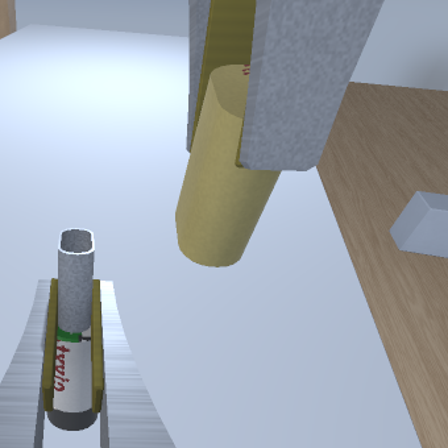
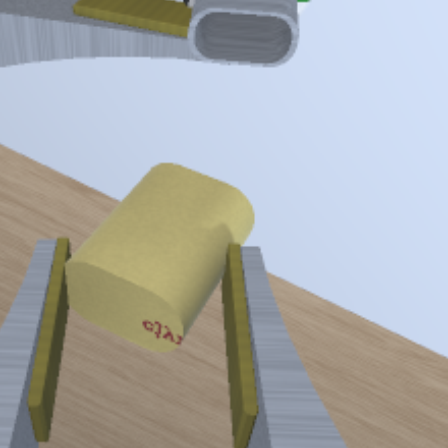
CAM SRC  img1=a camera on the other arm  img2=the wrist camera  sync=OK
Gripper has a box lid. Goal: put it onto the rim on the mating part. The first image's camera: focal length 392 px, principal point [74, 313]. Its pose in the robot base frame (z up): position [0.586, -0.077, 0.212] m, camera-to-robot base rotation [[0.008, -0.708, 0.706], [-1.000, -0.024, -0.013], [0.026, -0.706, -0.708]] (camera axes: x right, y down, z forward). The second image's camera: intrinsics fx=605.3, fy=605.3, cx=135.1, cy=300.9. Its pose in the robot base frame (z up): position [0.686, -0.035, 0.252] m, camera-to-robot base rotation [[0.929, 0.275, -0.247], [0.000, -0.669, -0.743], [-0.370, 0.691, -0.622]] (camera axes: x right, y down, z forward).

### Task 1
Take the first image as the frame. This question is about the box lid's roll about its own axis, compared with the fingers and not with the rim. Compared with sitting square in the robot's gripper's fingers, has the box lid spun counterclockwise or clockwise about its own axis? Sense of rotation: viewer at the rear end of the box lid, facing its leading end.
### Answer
Clockwise
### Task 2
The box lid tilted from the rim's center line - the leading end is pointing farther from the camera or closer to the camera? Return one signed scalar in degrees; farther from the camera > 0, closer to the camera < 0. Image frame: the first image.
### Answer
20
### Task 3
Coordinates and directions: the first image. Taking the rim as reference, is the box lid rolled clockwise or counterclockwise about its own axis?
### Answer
Clockwise
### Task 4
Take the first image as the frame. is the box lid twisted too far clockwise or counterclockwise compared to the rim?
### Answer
clockwise
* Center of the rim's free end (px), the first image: [76, 240]
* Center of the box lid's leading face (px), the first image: [207, 232]
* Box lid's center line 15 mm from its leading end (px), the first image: [227, 174]
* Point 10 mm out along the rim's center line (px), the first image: [77, 199]
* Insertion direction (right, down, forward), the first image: [-0.02, 0.85, 0.53]
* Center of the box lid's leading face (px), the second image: [198, 203]
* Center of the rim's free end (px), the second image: [242, 38]
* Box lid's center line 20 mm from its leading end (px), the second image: [149, 266]
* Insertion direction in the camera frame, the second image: [0.15, -0.73, 0.67]
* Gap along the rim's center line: 4 mm
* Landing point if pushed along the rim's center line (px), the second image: [200, 190]
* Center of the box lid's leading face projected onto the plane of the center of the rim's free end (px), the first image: [203, 249]
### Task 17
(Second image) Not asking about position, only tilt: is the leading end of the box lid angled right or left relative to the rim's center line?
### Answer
Right
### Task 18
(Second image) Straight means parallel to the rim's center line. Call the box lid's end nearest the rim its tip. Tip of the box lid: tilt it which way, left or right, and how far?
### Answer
20° to the left
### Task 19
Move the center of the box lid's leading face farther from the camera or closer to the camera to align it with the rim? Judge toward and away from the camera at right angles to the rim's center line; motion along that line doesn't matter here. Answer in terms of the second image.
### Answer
Closer
